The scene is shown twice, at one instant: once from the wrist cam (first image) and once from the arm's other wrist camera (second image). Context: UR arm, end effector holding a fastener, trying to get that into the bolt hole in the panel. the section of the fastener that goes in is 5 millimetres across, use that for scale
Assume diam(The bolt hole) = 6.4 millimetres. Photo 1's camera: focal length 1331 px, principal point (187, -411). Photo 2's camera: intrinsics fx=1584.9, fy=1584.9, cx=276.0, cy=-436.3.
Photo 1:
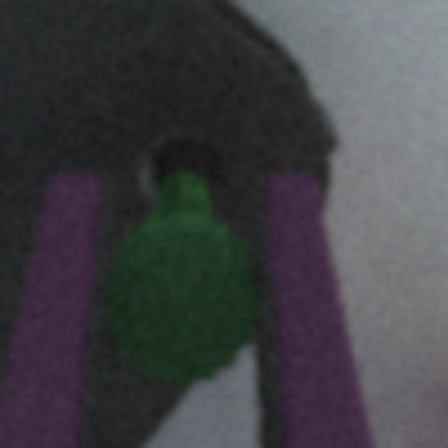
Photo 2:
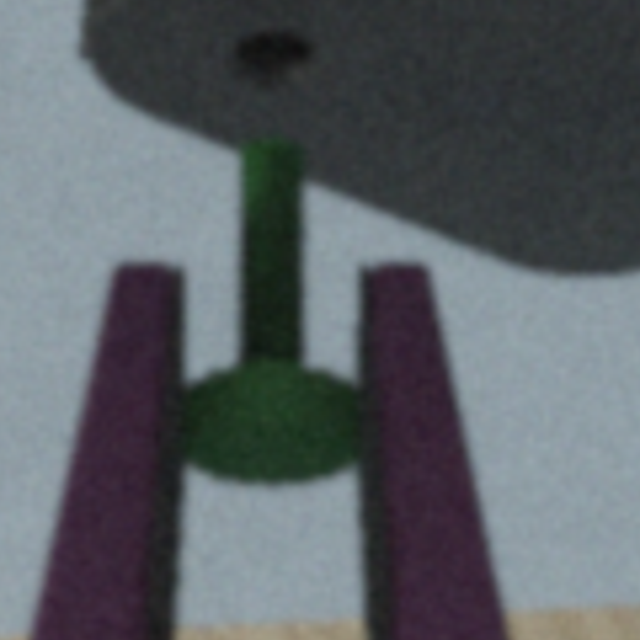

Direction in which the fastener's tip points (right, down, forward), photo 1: [0.00, 0.06, 1.00]
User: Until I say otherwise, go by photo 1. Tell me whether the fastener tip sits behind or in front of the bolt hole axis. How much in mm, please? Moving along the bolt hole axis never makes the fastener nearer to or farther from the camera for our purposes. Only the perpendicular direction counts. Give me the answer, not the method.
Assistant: 0 mm
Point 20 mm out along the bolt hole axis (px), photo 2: (273, 322)
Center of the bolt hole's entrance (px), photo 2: (274, 61)
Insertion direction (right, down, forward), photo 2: [0.00, -0.67, 0.74]
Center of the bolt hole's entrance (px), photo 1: (181, 173)
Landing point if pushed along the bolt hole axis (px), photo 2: (272, 63)
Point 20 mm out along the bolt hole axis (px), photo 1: (181, 263)
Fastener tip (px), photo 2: (272, 151)
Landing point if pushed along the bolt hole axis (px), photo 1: (183, 169)
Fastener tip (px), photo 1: (183, 199)
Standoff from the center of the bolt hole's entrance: 7 mm
